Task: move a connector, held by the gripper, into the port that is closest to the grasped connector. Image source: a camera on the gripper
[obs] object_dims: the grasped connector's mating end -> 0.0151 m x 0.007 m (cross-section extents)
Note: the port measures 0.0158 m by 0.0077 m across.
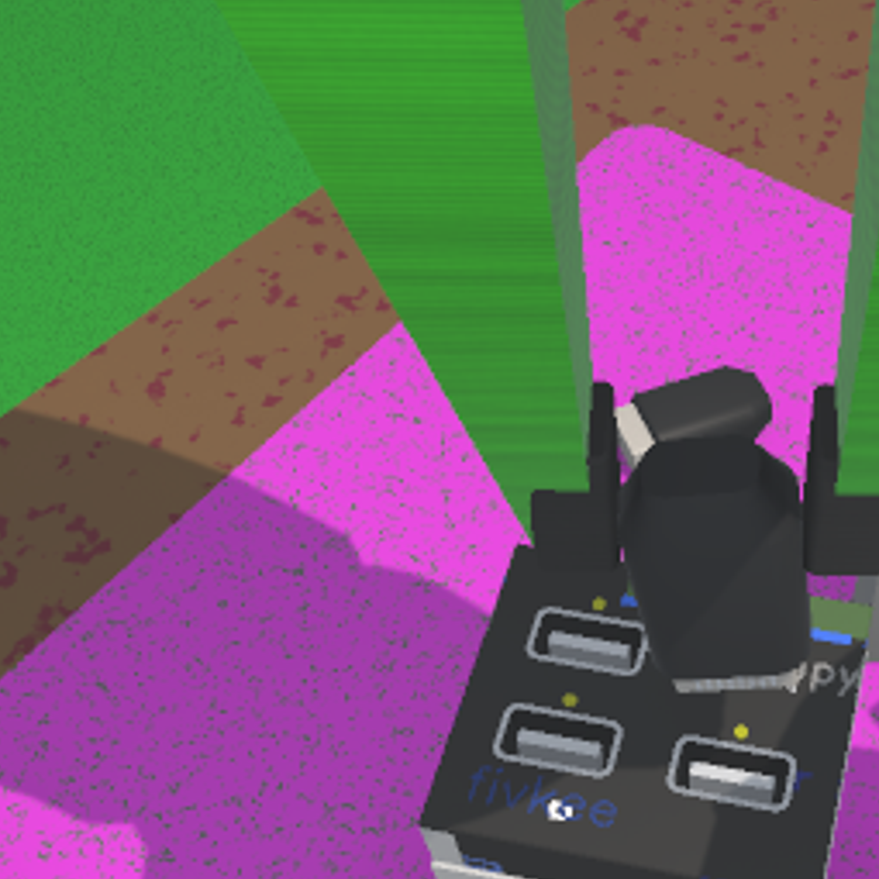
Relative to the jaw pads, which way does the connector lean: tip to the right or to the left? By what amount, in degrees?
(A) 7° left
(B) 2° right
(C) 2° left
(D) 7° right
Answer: D

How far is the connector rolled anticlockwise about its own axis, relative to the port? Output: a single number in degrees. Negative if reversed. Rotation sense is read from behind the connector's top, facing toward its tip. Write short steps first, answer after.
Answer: Across its tip, its midline runs from [676, 670] to [798, 663]
Matched to the port, that would run from [677, 660] to [797, 673]
So it's rolled about 11° anticlockwise
Final answer: 11

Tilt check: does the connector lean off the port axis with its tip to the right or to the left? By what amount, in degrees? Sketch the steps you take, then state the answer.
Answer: Tip at [737, 666]
30 mm back along its center line: [707, 505]
If it were straight, that would be at [744, 511]
The difference has a component of 37.7 px to the left
At about 9.66 px/mm, that's 37.7 / 9.66 = 3.9 mm
Its top leans asin(3.9 / 30) = 7° that way, so its tip points to the right
Final answer: 7° right

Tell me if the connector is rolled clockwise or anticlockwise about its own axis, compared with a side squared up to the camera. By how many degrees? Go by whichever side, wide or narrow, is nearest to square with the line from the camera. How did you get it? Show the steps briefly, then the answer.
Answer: Across its tip, its midline runs from [676, 670] to [798, 663]
Square to the camera, that would run from [676, 678] to [797, 655]
So it's rolled about 9° clockwise
Final answer: 9° clockwise
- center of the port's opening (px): [732, 772]
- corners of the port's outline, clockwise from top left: [683, 739], [791, 760], [782, 807], [671, 786]
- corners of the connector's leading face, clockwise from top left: [677, 646], [798, 639], [799, 687], [675, 693]
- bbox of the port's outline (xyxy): [671, 739, 791, 807]
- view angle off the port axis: 28°
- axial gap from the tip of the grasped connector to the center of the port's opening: 28.0 mm
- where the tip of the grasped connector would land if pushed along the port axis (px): [732, 772]
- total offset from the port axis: 0.1 mm
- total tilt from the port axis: 8°
